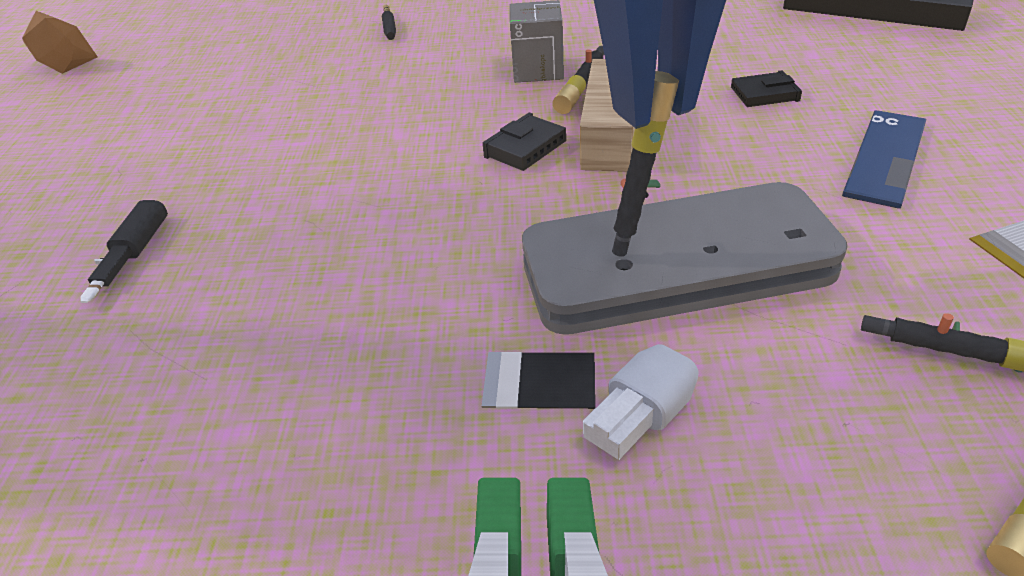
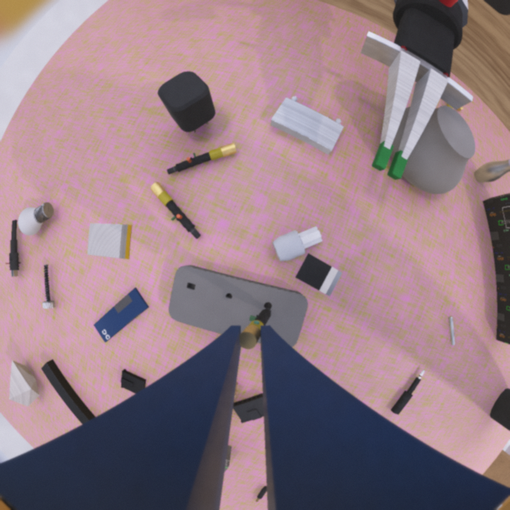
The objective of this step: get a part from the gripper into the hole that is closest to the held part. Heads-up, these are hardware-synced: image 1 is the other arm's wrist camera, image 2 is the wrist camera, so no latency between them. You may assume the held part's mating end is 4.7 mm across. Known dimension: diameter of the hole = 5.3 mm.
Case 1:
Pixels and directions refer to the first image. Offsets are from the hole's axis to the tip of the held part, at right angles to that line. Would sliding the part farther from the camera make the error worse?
Yes
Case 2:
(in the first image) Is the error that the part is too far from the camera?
Yes
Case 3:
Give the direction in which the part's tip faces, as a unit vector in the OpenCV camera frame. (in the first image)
[-0.13, 0.81, 0.58]
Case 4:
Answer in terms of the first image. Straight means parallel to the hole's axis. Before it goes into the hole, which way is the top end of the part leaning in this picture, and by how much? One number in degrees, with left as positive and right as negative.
-10°
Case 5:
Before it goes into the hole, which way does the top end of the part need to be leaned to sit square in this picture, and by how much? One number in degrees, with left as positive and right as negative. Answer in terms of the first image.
10°
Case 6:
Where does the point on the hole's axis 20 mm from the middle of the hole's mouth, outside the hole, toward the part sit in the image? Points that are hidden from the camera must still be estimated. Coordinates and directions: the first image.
[625, 211]
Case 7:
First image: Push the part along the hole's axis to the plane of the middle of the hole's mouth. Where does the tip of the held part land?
[619, 258]
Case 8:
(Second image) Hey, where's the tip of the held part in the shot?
[267, 311]
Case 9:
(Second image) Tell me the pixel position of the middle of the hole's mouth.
[267, 305]
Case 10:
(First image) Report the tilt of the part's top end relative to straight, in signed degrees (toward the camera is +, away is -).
-7°
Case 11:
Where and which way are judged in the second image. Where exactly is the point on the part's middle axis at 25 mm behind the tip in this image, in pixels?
[260, 321]
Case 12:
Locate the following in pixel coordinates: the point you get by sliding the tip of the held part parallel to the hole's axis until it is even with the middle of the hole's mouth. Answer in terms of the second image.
[267, 310]
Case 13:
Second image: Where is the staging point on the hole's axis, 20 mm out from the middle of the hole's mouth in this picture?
[269, 313]
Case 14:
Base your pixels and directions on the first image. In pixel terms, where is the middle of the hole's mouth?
[624, 264]
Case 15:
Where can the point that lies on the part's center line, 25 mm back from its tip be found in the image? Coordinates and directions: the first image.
[637, 181]
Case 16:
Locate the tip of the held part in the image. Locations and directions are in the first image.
[619, 252]
